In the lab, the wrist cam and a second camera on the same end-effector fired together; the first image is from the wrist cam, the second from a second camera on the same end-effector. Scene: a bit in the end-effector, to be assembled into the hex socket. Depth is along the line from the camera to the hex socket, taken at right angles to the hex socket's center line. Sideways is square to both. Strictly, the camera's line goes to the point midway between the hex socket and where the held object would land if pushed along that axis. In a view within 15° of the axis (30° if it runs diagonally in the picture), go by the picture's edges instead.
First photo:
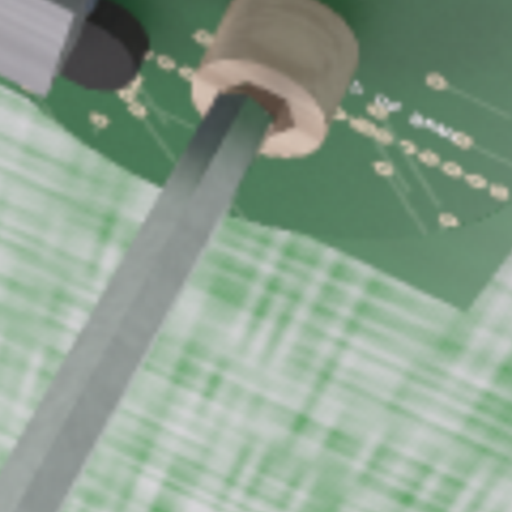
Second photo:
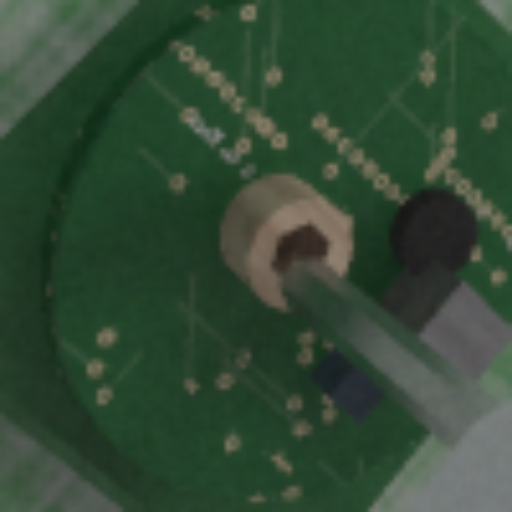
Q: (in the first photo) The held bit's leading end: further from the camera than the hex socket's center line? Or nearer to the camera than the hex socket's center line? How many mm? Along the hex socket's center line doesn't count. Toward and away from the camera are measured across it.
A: Nearer, 1.5 mm
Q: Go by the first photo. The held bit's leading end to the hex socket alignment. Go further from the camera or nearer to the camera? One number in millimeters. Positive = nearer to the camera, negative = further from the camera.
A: -1.5
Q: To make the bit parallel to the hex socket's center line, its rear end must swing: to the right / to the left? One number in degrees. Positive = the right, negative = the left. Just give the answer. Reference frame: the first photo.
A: 3
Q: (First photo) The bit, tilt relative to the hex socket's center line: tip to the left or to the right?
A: Right
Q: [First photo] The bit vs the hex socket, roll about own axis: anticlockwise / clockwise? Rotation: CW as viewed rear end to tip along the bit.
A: Clockwise
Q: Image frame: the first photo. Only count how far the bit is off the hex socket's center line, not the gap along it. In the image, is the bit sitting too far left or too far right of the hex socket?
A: Left
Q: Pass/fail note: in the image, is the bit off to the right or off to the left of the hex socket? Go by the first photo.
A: Off to the left
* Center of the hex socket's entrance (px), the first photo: (257,109)
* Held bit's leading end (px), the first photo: (245,112)
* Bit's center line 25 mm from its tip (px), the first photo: (67,428)
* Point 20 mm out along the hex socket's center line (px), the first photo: (137,358)
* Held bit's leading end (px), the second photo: (301,280)
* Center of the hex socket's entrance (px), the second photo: (301,254)
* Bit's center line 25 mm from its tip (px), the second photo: (453,408)
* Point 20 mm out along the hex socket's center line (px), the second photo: (406,348)
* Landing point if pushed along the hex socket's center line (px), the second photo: (293,273)
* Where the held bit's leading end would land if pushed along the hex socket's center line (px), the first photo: (254,93)
